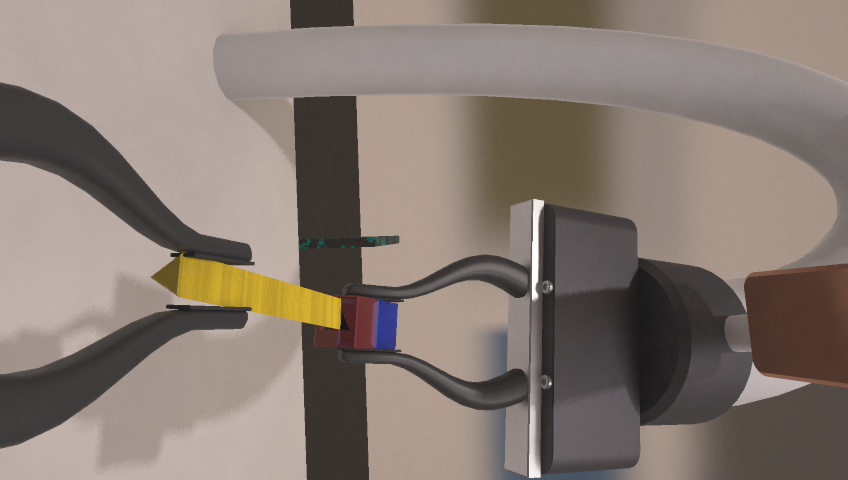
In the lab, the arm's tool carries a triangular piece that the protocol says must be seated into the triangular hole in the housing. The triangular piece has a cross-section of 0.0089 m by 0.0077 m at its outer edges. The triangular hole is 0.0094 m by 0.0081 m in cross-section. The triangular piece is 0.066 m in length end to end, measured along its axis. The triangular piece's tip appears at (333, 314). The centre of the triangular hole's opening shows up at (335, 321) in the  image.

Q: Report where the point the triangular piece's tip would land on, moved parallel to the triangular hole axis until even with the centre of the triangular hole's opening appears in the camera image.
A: (343, 315)
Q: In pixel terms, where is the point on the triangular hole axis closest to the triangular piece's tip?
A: (325, 320)
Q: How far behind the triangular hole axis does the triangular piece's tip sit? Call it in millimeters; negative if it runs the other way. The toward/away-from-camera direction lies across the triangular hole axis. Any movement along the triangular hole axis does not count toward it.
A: -2.2
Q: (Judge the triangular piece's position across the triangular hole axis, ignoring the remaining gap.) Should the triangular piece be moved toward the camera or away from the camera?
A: away from the camera
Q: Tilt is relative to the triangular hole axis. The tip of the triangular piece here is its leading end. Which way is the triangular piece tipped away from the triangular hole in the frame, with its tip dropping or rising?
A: dropping
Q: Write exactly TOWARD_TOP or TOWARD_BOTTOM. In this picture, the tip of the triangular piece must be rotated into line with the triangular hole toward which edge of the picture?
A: TOWARD_TOP
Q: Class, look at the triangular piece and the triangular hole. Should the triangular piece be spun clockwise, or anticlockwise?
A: anticlockwise
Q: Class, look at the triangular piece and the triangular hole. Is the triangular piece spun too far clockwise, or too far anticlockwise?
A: clockwise
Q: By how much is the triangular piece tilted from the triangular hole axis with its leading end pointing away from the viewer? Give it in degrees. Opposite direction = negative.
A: -1.8
